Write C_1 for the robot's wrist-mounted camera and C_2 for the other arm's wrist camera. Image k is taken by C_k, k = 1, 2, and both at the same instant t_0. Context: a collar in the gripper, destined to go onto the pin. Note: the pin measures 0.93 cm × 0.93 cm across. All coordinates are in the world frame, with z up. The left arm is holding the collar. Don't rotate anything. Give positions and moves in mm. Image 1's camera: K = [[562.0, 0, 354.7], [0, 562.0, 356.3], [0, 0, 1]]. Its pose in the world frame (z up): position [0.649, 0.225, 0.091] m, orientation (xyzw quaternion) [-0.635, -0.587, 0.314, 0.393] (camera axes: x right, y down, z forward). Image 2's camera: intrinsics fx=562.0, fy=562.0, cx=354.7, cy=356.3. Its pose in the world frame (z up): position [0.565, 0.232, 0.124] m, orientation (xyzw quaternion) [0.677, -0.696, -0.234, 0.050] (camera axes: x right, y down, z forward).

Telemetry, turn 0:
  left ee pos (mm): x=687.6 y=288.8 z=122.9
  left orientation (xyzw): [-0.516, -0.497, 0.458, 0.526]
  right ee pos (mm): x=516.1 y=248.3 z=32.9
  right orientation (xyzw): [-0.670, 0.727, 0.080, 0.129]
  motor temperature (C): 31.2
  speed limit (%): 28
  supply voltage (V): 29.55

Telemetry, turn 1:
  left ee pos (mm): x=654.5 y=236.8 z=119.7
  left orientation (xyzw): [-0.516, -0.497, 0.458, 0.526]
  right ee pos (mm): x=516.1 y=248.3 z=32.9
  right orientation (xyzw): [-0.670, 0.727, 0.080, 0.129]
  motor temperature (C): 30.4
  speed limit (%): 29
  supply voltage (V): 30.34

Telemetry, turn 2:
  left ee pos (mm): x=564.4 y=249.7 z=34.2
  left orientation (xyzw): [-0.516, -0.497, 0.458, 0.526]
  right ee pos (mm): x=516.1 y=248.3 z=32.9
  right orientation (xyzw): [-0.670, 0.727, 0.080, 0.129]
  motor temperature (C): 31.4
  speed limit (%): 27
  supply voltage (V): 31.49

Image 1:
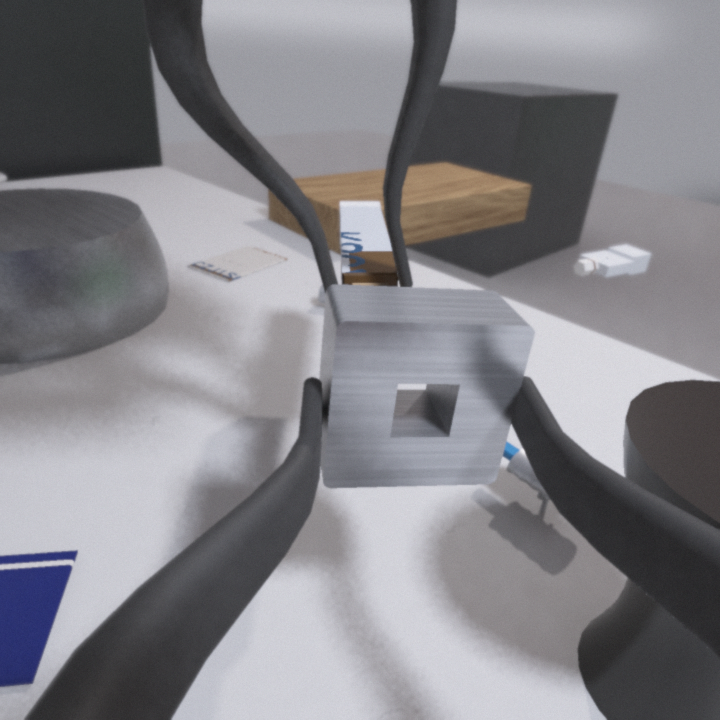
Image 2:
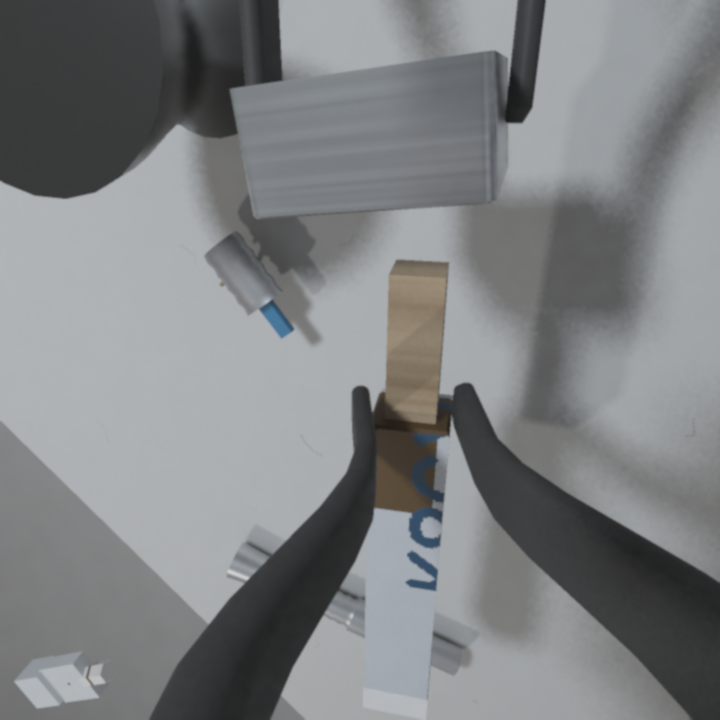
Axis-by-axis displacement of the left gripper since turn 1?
x=-90.1 y=12.9 z=-85.5
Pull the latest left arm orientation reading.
[-0.516, -0.497, 0.458, 0.526]
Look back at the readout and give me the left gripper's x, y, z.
x=564.4 y=249.7 z=34.2
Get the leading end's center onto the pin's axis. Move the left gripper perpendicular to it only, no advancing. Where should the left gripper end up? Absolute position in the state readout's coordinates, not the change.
x=564.1 y=245.3 z=31.5
